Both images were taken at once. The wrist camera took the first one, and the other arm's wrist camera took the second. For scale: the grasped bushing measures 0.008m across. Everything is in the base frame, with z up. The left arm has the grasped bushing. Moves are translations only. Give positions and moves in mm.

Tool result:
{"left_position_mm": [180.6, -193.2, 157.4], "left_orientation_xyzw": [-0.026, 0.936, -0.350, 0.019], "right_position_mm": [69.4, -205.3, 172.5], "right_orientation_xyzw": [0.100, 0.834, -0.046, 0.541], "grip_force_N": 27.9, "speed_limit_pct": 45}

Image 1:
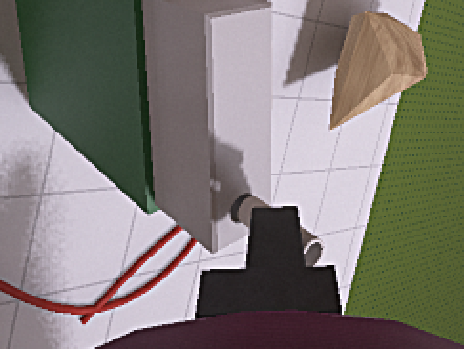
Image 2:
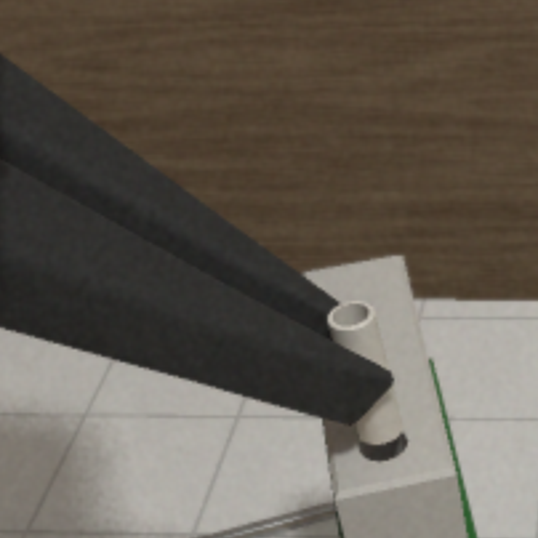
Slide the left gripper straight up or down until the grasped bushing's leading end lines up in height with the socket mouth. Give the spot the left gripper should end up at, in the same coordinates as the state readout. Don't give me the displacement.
[180.6, -193.2, 154.7]

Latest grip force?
27.9 N

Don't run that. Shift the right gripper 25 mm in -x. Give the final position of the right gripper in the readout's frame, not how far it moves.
[44.4, -205.3, 172.5]
